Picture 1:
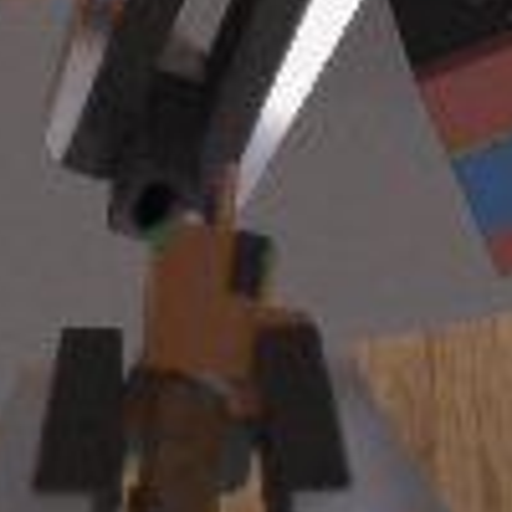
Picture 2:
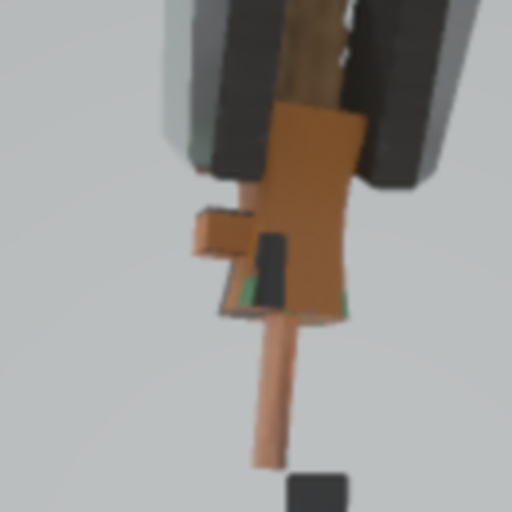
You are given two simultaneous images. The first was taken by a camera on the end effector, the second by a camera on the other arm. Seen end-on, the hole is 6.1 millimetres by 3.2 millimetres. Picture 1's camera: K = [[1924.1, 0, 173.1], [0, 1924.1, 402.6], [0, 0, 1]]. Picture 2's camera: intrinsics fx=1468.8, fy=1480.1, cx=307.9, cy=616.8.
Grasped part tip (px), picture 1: [223, 184]
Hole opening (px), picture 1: [154, 207]
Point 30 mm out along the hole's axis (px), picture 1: [145, 420]
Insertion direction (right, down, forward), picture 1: [0.02, -0.70, 0.71]
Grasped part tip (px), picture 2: [268, 469]
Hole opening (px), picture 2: [317, 472]
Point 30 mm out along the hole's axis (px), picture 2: [318, 186]
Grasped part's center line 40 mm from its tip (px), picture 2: [303, 73]
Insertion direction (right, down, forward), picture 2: [0.00, 0.99, 0.10]
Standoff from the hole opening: 0.3 mm
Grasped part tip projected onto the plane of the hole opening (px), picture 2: [268, 472]
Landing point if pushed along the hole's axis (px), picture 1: [223, 183]
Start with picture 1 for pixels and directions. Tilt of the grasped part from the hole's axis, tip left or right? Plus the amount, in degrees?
Right, 5°
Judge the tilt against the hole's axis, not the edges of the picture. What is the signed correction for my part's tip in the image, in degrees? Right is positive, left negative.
-5°
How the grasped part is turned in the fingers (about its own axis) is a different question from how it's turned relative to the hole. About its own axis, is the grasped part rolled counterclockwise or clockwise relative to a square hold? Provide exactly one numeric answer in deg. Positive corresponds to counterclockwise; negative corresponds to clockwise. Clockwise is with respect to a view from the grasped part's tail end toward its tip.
-7
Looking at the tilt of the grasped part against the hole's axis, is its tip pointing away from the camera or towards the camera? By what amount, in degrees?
Away, 1°
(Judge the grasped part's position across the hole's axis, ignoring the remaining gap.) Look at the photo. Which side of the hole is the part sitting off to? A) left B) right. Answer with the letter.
B
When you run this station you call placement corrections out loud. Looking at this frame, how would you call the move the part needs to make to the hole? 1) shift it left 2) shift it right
1
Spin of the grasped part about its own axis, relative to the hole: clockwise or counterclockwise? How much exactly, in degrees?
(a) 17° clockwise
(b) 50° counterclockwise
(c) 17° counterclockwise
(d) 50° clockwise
c
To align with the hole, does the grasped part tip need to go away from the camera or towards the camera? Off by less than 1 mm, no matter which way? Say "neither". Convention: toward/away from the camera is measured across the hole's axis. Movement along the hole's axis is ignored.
Away
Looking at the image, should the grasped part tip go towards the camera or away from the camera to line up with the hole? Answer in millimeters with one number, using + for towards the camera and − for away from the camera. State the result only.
-3.2
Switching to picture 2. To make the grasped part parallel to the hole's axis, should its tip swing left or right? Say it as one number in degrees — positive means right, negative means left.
5
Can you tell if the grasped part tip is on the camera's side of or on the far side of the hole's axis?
Camera's side
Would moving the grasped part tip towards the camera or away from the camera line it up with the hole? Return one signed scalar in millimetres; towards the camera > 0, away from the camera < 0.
-5.4
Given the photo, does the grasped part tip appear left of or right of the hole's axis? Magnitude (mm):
Left, 5.2 mm
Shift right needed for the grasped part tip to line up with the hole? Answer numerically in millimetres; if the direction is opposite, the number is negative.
5.2
